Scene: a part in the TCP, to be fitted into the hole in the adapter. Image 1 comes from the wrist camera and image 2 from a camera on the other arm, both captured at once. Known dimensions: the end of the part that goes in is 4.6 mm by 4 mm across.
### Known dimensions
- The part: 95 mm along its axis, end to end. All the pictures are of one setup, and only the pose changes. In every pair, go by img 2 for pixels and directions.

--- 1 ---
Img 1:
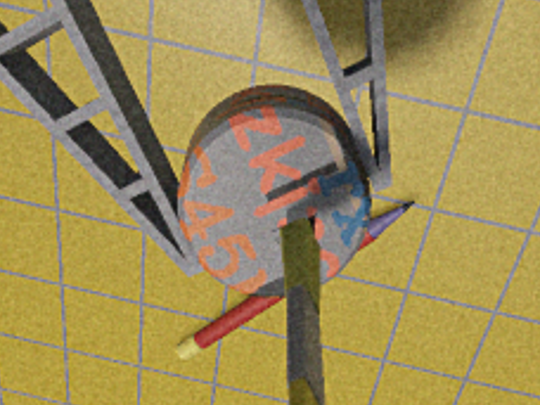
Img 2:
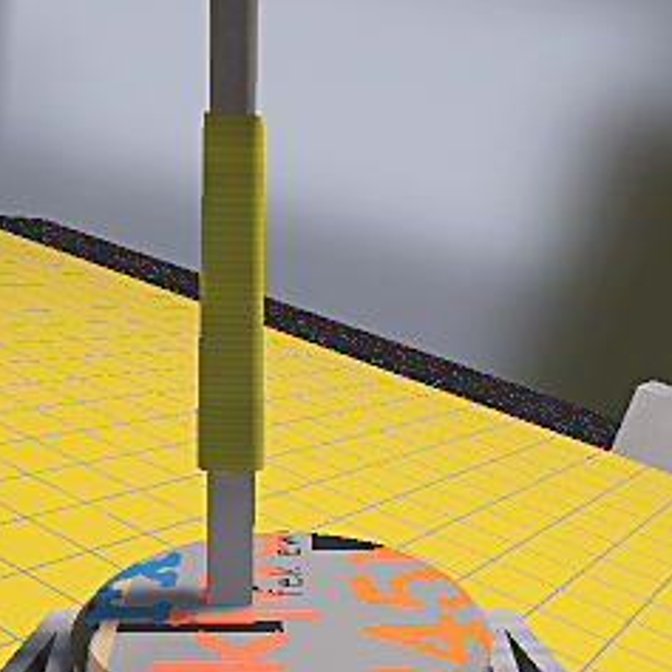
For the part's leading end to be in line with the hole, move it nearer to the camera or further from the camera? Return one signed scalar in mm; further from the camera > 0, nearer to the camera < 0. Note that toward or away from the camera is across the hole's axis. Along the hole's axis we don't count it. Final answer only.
4

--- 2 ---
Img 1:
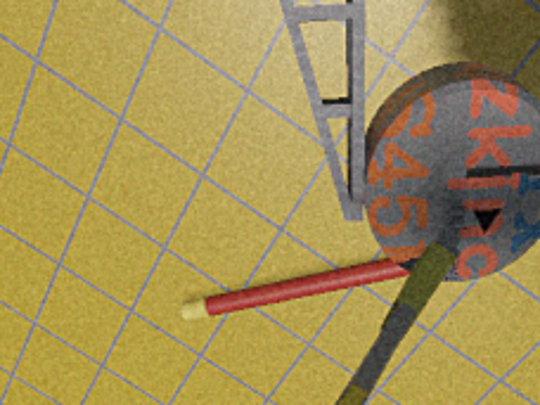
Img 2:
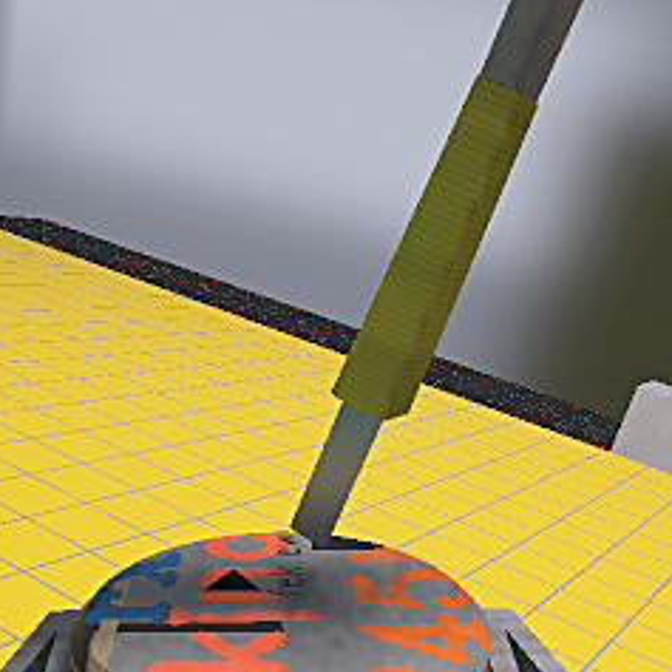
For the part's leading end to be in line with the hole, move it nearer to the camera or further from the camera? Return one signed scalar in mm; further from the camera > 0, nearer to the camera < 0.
-3
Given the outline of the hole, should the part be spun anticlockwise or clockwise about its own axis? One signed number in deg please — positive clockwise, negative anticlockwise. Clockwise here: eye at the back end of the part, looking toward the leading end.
-28

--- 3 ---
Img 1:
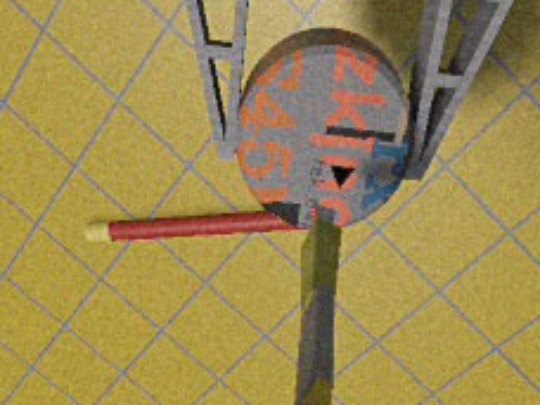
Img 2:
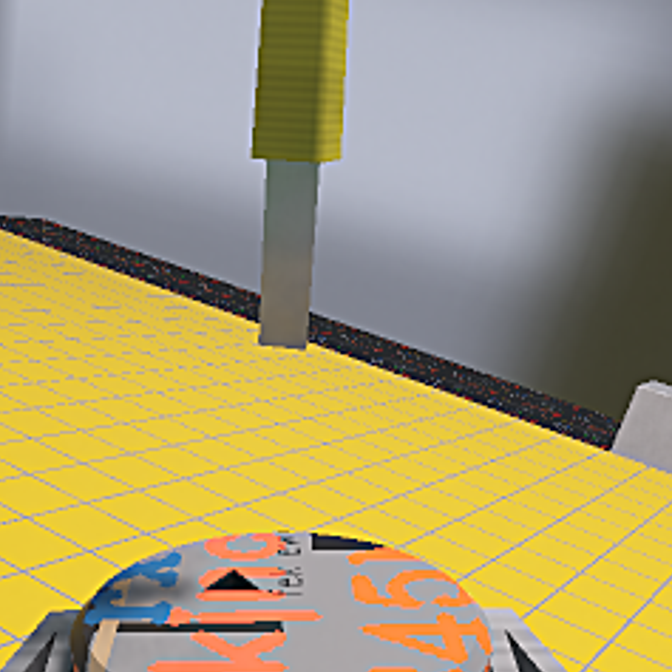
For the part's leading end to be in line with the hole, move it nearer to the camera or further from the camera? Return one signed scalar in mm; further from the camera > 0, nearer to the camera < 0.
0
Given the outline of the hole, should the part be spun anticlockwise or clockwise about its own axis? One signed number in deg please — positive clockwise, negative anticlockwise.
-16

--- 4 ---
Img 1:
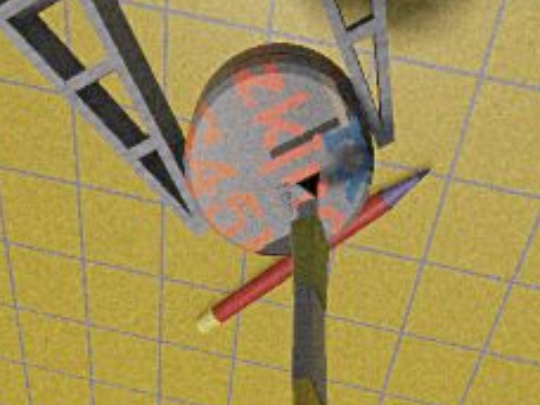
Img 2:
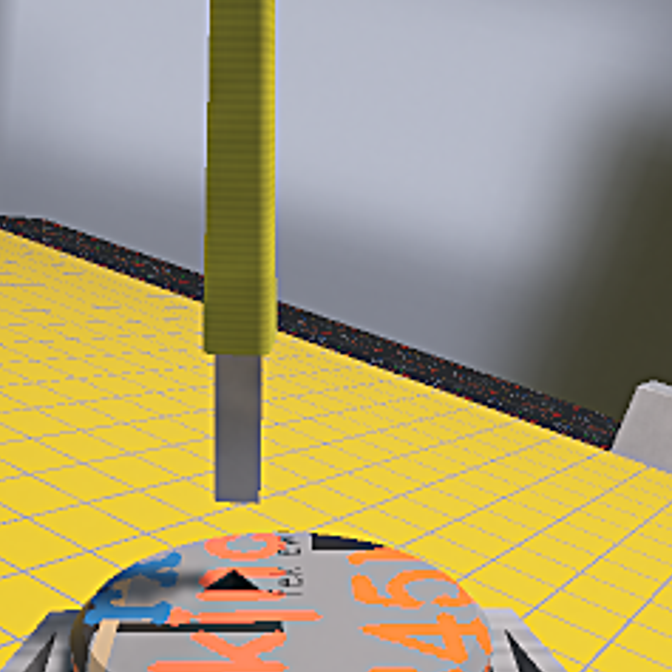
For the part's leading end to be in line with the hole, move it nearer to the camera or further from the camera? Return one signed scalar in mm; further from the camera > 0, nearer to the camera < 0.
-1

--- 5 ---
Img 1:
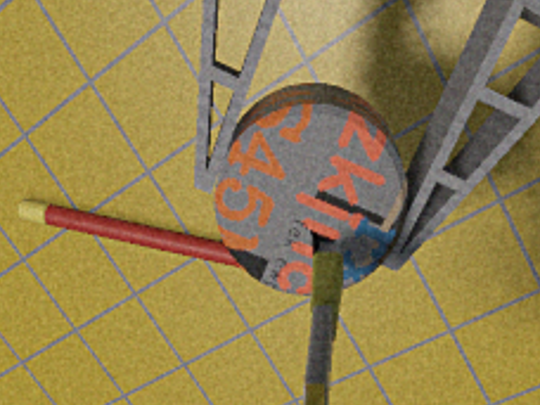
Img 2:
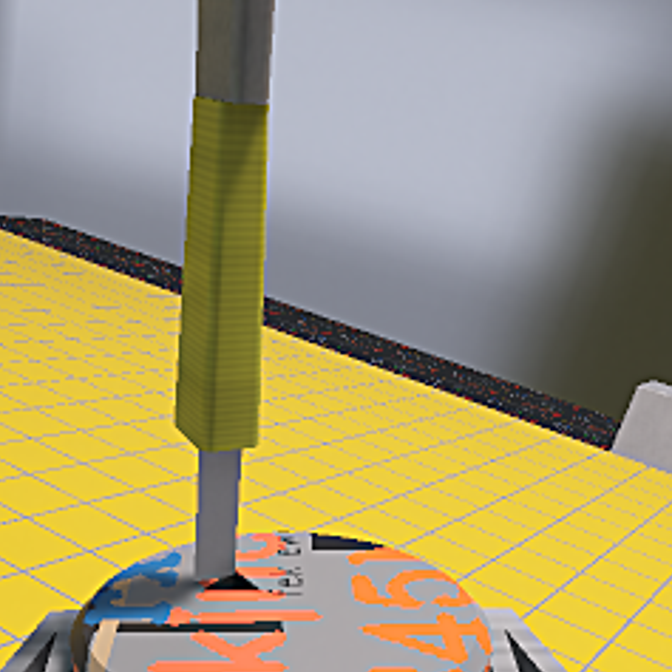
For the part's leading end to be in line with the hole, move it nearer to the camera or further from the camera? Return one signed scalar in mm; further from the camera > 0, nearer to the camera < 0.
0
